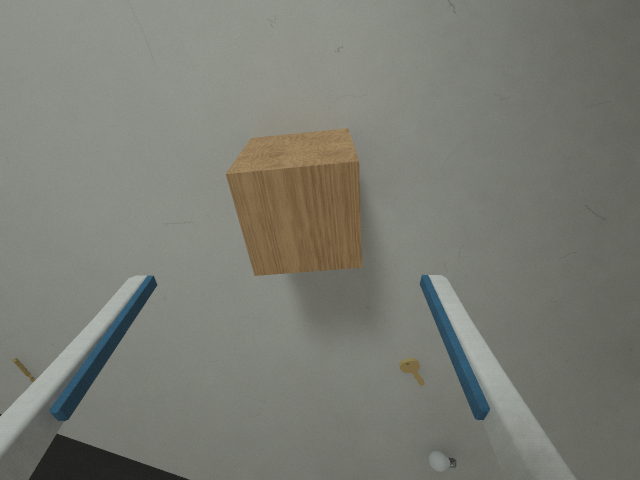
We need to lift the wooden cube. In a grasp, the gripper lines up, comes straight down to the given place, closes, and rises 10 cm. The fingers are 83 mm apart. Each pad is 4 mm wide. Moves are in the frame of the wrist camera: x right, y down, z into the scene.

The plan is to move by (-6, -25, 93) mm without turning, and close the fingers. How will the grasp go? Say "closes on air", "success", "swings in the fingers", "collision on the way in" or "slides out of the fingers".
success
